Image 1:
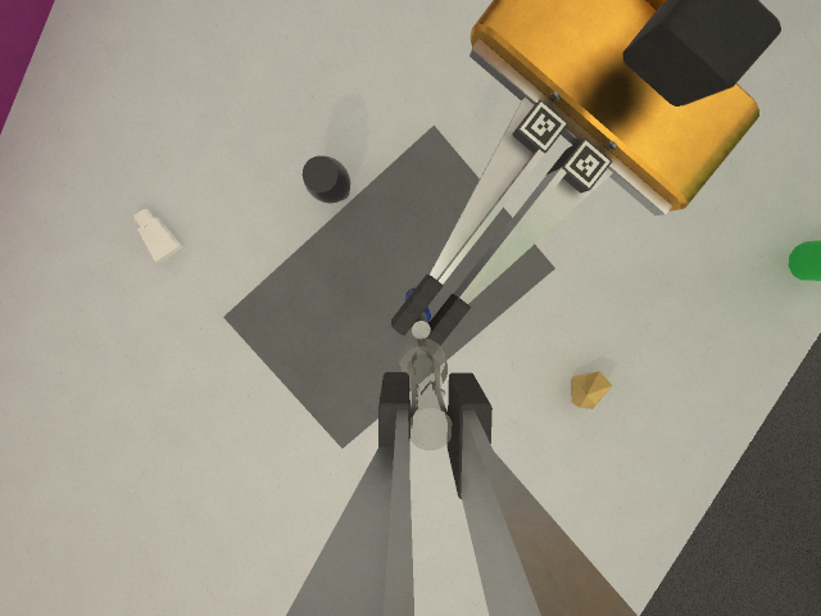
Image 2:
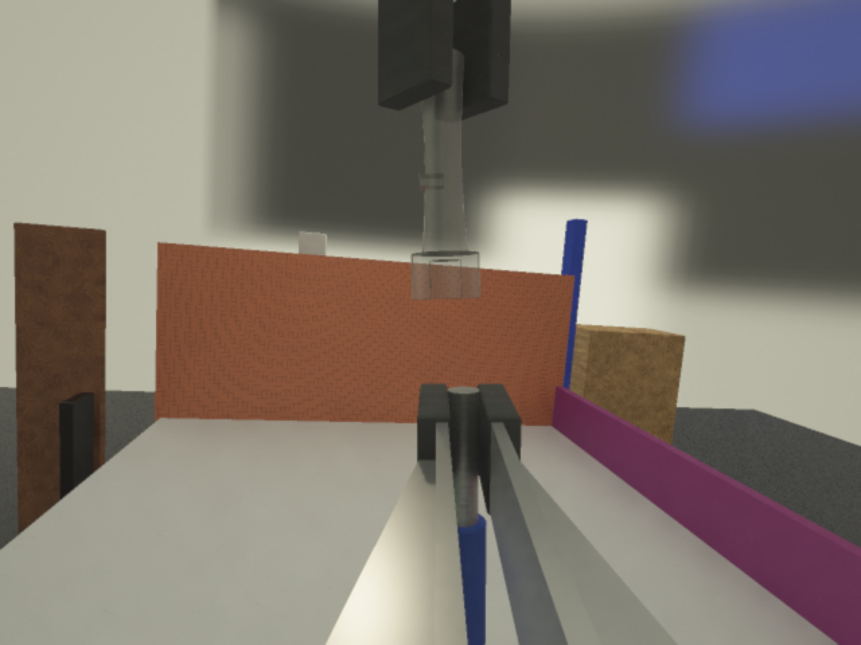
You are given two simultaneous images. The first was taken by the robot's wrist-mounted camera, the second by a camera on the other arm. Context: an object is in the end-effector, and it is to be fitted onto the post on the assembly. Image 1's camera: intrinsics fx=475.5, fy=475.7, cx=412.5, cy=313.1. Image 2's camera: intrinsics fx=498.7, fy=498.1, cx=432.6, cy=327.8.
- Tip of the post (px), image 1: (421,330)
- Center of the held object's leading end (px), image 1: (422,360)
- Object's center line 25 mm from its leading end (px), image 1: (424,380)
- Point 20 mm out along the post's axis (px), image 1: (422,339)
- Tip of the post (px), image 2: (463,389)
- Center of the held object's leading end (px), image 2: (446,298)
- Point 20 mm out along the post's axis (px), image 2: (464,317)
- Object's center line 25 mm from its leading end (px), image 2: (444,209)
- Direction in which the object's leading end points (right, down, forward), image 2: [0.02, 1.00, 0.06]
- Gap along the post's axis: 24.7 mm
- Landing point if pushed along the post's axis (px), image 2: (446,384)
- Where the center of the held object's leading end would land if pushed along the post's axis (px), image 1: (420,346)
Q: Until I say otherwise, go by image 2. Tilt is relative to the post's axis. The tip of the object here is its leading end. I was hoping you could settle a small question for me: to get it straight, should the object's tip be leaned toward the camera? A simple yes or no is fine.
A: No
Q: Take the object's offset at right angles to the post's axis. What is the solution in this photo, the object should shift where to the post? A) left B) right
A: B
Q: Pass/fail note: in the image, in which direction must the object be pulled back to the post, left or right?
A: Right
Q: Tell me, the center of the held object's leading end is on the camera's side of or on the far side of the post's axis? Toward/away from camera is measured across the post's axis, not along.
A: Far side
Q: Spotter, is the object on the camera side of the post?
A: No
